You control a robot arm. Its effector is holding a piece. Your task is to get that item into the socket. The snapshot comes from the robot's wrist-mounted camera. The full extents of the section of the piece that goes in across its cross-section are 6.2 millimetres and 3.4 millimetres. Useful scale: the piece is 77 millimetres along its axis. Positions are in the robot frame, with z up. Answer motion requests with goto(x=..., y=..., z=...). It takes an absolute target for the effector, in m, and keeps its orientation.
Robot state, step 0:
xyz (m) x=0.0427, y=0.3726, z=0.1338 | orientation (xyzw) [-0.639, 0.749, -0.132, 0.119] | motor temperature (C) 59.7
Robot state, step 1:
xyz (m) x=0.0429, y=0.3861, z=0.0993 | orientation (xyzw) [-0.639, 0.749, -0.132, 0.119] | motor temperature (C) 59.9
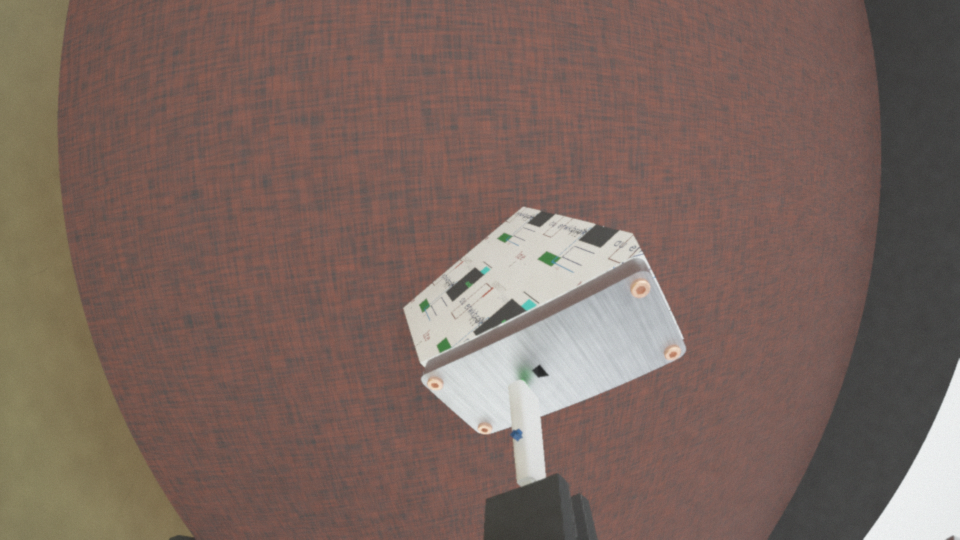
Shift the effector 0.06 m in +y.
goto(x=0.0429, y=0.4461, z=0.0993)
